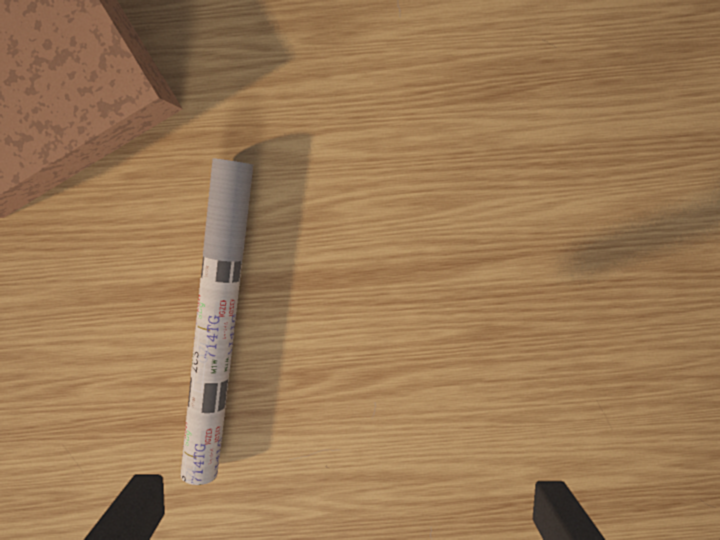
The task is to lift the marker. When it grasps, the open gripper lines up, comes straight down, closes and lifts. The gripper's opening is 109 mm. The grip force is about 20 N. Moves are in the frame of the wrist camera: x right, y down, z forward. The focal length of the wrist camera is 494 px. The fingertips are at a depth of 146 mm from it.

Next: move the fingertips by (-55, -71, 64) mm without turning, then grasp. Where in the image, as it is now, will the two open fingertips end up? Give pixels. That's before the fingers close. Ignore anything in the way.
(94, 258) and (351, 263)

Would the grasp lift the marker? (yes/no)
yes

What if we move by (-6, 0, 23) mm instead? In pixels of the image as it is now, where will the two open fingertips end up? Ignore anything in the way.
(171, 464) and (491, 469)

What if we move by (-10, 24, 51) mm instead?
(191, 495) and (463, 499)

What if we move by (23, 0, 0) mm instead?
(242, 494) and (610, 500)

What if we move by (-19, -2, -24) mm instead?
(49, 531) and (489, 537)

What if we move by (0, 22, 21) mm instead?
(189, 533) and (511, 538)

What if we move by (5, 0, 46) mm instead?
(224, 440) and (504, 445)

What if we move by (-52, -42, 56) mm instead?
(90, 330) and (358, 335)

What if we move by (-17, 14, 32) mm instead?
(154, 494) and (456, 498)
